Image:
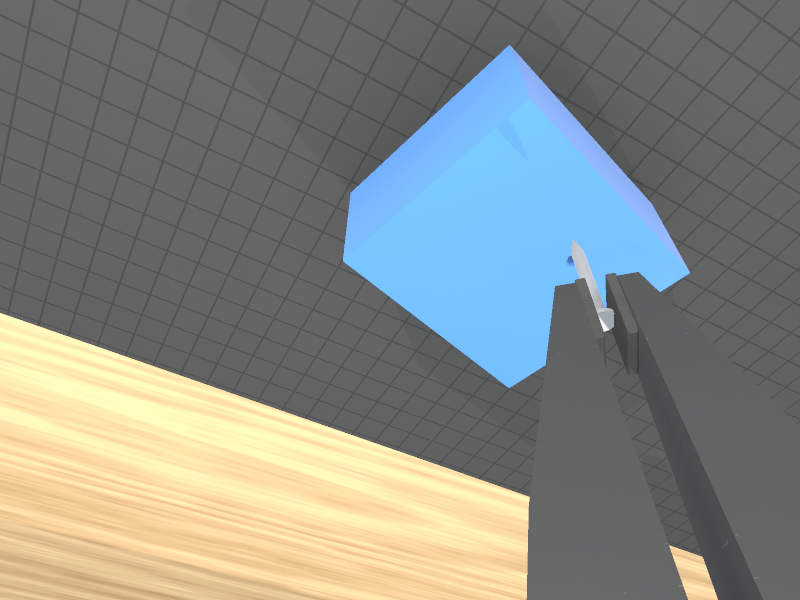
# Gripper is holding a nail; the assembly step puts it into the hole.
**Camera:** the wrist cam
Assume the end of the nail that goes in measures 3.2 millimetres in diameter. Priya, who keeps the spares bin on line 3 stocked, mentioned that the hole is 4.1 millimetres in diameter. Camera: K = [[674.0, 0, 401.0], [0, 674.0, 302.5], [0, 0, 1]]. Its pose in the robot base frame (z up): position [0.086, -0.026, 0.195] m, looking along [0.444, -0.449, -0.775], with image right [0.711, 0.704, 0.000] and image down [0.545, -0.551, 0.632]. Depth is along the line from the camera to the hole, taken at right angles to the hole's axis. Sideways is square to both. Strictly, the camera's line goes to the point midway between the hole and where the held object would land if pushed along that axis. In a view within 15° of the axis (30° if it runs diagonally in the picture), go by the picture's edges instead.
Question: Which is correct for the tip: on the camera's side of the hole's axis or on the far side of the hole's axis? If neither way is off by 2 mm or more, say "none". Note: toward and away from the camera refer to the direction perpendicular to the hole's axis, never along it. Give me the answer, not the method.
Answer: camera's side
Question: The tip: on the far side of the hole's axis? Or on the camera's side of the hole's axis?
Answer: camera's side
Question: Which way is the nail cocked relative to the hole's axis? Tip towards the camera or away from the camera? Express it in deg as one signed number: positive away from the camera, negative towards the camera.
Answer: -6
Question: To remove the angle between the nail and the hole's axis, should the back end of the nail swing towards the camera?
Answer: yes
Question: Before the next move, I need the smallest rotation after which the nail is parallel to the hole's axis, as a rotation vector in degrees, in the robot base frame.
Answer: [-2, -6, 0]
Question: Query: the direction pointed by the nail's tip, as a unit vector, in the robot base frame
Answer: [-0.11, 0.03, -0.99]
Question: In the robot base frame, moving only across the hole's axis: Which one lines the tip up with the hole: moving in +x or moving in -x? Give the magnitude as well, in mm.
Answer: +x, 13.8 mm
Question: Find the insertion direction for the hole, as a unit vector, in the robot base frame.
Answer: [0.00, 0.00, -1.00]
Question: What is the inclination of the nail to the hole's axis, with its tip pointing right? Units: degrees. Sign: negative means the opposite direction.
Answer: 0
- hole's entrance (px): (574, 260)
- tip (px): (573, 240)
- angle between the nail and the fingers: 6 deg
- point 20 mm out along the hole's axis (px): (589, 305)
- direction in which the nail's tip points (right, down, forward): [-0.05, -0.70, 0.71]
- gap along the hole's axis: 11.3 mm
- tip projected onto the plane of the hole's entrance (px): (564, 217)
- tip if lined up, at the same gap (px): (582, 285)
